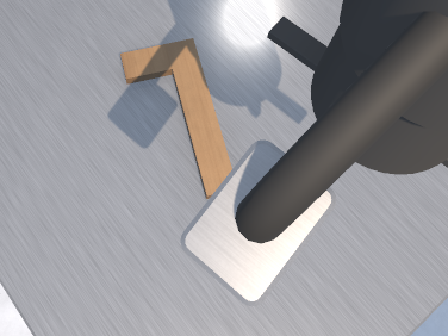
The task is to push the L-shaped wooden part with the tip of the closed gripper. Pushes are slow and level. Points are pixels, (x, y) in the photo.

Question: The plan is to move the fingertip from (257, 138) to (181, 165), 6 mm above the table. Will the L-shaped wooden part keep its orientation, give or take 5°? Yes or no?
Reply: No
